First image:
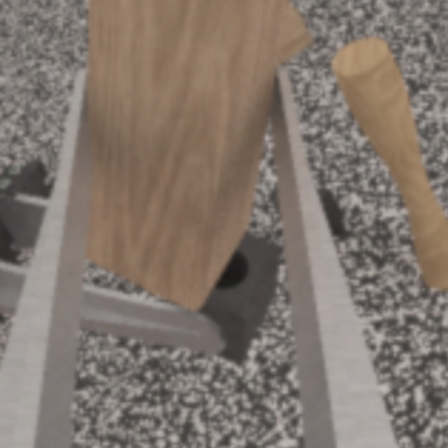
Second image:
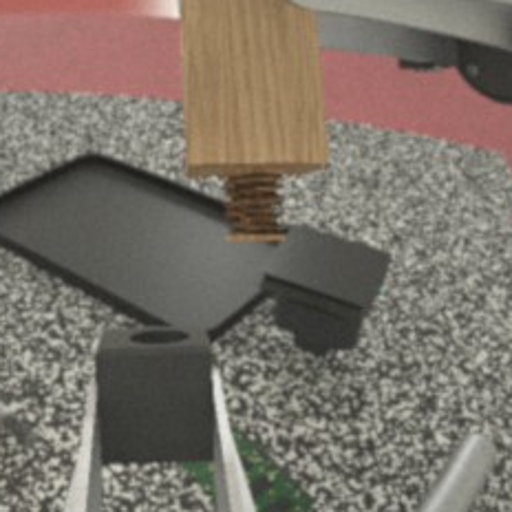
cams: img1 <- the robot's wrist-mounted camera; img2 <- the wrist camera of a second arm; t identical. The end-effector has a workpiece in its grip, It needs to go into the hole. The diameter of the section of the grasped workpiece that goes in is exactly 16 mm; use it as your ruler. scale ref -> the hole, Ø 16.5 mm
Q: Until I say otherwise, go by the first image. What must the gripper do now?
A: Tilt the workpiece's tail end 5 deg left and 2 deg away from the camera, pivoting on its leading end. Move the workpiece 17 mm right and 19 mm away from the camera. Then guide it straight in.
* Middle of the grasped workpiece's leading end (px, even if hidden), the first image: (165,273)
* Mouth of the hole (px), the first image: (223,267)
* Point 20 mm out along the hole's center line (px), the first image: (224,229)
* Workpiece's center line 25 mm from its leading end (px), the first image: (170,223)
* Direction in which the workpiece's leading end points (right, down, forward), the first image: [-0.05, 0.71, 0.70]
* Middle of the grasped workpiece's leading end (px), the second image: (254,240)
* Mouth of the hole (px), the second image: (159,336)
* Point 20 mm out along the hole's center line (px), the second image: (156,262)
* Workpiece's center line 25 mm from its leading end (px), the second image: (250,142)
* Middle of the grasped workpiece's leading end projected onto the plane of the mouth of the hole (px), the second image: (255,339)
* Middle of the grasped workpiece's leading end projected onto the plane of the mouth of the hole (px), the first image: (168,321)
